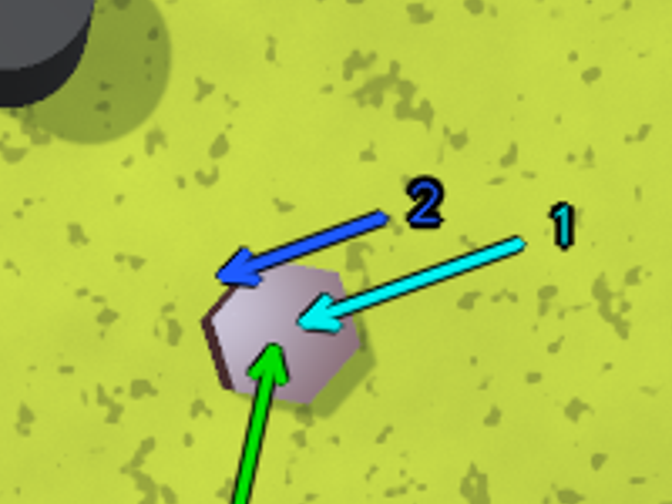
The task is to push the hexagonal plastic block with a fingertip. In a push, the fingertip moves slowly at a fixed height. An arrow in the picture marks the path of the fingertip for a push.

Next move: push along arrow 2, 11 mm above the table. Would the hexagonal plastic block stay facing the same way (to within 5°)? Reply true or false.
false
